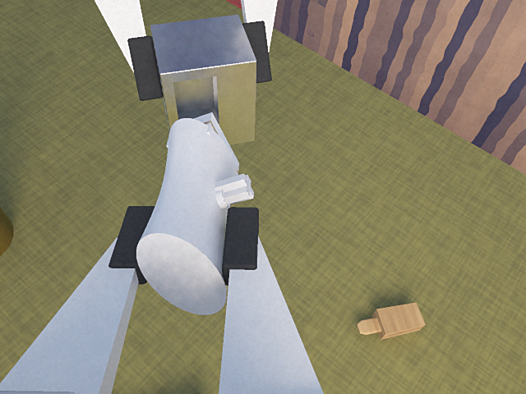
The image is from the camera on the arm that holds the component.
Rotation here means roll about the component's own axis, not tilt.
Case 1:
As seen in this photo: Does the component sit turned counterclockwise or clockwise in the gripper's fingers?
Counterclockwise
